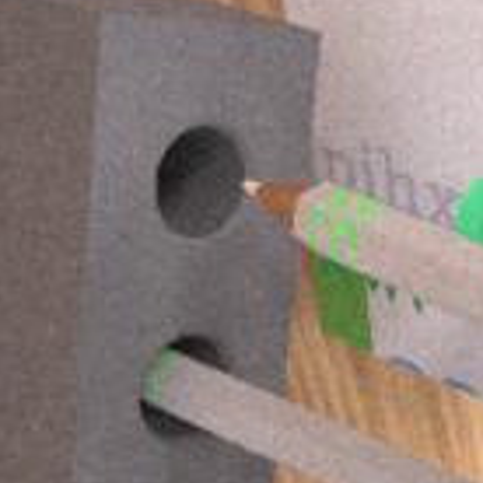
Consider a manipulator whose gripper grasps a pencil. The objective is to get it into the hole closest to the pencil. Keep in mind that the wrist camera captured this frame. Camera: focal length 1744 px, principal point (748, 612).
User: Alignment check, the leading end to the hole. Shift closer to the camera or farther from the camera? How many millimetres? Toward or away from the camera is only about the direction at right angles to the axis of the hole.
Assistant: 6.0 mm farther
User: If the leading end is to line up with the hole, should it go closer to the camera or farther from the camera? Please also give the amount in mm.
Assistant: 6.0 mm farther
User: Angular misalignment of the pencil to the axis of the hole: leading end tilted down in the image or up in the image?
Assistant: up
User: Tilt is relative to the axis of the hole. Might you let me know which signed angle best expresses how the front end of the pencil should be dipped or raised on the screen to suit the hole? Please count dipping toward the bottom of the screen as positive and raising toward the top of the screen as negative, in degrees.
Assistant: +2°
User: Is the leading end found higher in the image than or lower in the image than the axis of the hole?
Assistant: higher
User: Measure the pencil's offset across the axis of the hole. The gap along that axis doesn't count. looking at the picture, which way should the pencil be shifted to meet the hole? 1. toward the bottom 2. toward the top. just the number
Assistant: 1
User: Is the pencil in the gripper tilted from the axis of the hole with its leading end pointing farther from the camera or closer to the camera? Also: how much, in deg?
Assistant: 5° farther
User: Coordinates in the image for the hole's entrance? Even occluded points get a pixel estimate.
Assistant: (205, 184)
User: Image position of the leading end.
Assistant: (245, 184)
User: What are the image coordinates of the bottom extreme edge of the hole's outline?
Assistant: (188, 237)
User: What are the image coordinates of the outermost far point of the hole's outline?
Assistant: (245, 198)
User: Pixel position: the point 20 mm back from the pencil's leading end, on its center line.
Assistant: (346, 228)
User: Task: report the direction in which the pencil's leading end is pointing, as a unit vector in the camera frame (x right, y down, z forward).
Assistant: [-0.76, -0.39, 0.53]
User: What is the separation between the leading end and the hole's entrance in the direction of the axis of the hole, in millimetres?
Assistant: 13.3
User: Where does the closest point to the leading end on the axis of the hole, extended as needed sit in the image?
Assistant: (275, 209)
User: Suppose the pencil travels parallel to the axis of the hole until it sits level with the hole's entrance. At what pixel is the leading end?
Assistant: (174, 158)
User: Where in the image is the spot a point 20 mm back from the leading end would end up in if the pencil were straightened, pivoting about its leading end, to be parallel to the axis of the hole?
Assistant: (359, 225)
